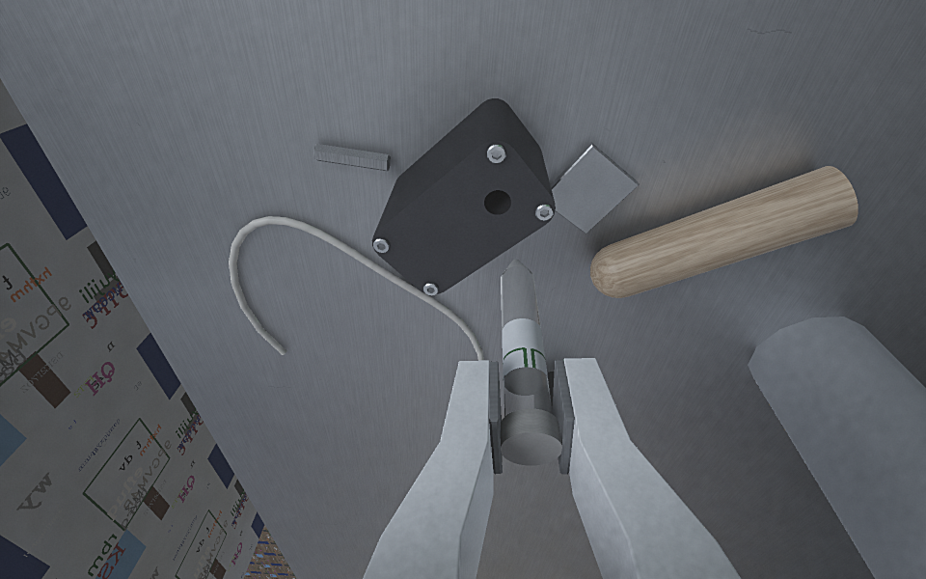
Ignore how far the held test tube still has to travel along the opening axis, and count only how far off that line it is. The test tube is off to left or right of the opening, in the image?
Right

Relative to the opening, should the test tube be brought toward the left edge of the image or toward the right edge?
It should be brought toward the left edge.

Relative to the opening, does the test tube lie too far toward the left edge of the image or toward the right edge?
It lies too far toward the right edge.

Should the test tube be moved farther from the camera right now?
Yes

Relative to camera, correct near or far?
Far
